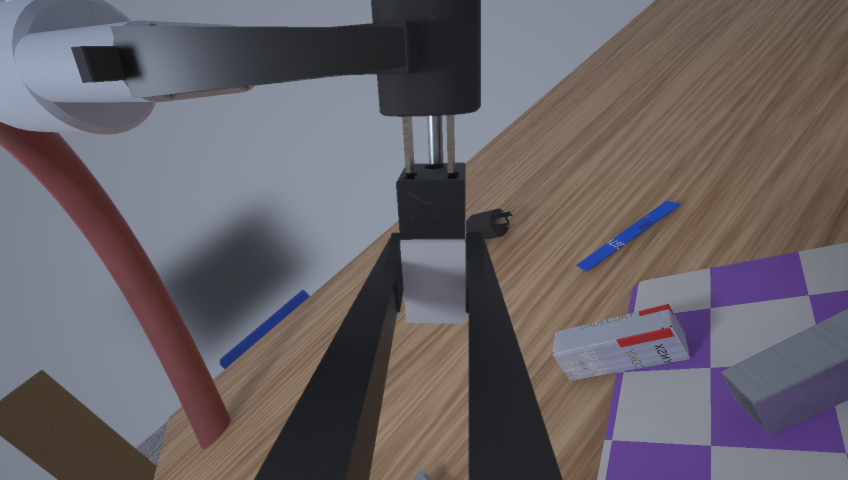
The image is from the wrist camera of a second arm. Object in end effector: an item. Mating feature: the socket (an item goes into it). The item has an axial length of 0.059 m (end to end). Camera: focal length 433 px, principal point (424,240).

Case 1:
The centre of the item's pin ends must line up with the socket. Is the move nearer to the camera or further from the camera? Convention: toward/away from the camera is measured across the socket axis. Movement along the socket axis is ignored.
nearer

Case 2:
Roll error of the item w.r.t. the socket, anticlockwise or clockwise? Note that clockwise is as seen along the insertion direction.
clockwise
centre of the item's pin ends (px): (433,168)
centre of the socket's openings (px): (432,171)
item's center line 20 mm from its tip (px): (430,101)

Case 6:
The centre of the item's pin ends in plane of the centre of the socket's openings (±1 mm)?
yes
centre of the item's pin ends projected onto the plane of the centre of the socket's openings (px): (433,169)
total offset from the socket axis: 2.7 mm
